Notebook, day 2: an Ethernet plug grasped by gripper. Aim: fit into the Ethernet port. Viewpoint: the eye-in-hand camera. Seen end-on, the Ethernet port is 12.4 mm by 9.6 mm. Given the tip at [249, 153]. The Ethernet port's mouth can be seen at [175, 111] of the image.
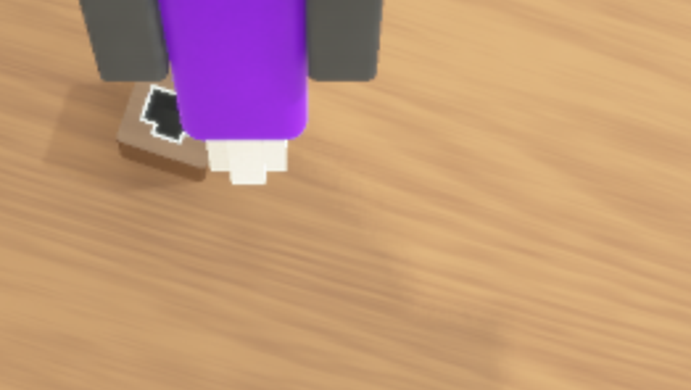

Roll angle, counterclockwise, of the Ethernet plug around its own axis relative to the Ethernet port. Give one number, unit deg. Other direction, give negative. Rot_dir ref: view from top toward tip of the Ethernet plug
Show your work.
Across its tip, its midline runs from [211, 153] to [286, 153]
Matched to the Ethernet port, that would run from [213, 144] to [285, 162]
So it's rolled about 16° counterclockwise
Final answer: +16
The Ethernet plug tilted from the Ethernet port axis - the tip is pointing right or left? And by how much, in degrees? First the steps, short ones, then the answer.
Tip at [249, 153]
30 mm back along its center line: [239, 47]
If it were straight, that would be at [265, 107]
The difference has a component of 25.7 px left
At about 7.57 px/mm, that's 25.7 / 7.57 = 3.4 mm
Its top leans asin(3.4 / 30) = 7° that way, so its tip points right
Final answer: 7° right
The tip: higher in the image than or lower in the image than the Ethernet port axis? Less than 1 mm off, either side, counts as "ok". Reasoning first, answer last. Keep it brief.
Tip at [249, 153], Ethernet port at [175, 111]
Gap along the axis ≈ 71.7 mm
Pushed straight in, it lands at [226, 219]
Its miss has a component of 106.9 px down in the image
Scale that way ≈ 4.54 px/mm
Offset = 106.9 / 4.54 = 23.5 mm
Final answer: lower
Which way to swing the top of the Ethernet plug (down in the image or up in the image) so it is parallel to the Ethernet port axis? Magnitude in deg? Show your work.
Tip at [249, 153]
30 mm back along its center line: [239, 47]
If it were straight, that would be at [265, 107]
The difference has a component of 62.7 px up in the image
At about 7.31 px/mm, that's 62.7 / 7.31 = 8.6 mm
Its top leans asin(8.6 / 30) = 17° that way, so its tip points down in the image
Final answer: 17° down
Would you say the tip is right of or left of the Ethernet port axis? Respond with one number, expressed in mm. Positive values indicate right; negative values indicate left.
+11.5
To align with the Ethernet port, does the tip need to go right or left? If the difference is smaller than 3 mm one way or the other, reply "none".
left
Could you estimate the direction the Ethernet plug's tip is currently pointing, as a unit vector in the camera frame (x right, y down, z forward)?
[0.00, 0.46, 0.89]
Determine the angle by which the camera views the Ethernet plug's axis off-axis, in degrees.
28
